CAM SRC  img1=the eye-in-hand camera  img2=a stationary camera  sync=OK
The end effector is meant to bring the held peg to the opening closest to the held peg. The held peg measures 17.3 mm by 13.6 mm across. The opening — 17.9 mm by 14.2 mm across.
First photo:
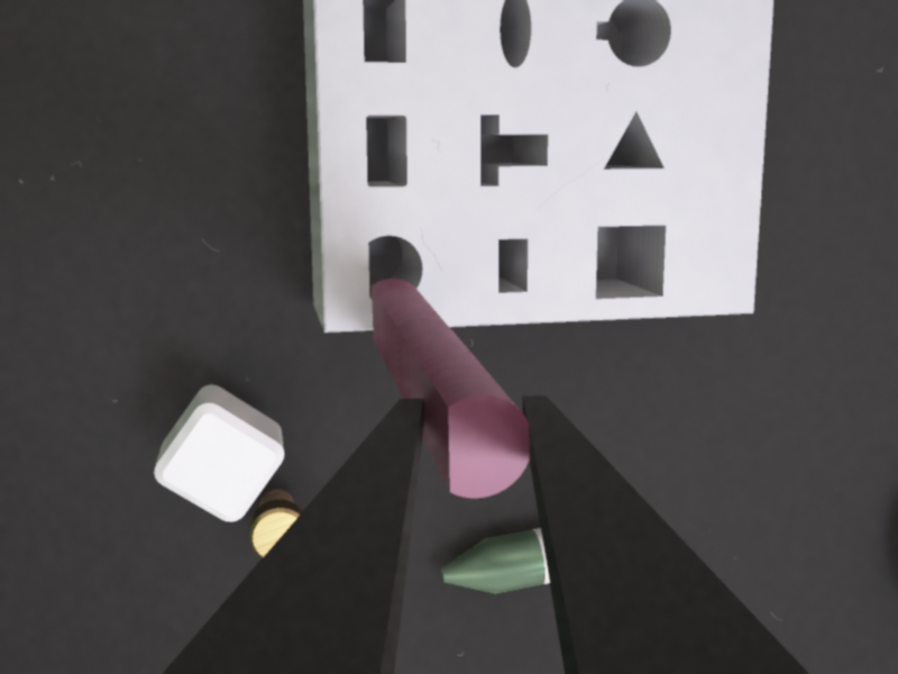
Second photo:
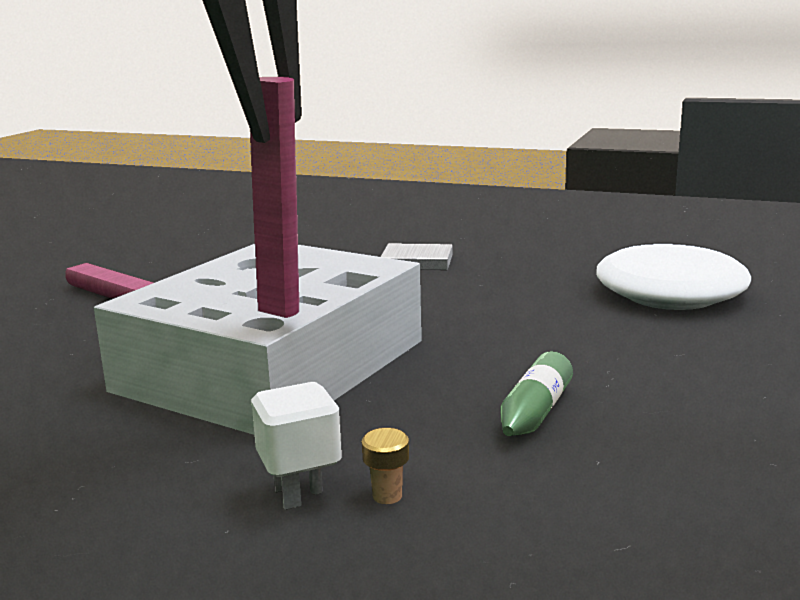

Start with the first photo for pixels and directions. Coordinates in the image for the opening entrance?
(389, 269)

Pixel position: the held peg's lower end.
(391, 312)

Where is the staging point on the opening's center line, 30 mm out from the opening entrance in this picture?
(407, 287)

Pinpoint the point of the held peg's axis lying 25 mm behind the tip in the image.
(408, 337)

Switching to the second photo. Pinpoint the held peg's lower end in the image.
(278, 310)

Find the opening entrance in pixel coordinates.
(263, 324)

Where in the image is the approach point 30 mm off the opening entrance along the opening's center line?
(257, 256)

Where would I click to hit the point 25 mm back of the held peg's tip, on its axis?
(276, 253)

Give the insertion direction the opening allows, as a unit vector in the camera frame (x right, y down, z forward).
[0.03, 0.94, 0.33]

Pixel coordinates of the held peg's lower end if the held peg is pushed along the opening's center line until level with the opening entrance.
(280, 329)

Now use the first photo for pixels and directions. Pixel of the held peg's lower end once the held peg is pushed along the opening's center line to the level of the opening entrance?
(387, 306)

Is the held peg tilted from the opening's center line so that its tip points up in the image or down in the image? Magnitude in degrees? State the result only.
3° up

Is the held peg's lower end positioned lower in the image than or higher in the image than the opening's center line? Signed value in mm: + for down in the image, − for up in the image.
10

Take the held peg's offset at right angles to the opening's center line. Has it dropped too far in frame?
Yes

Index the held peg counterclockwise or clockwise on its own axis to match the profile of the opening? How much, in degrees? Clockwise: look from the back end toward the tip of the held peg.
2° clockwise

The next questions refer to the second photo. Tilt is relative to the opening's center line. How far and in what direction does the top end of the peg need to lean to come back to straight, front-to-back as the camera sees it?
2° away from the camera

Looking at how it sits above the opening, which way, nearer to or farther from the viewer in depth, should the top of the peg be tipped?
Away from the viewer
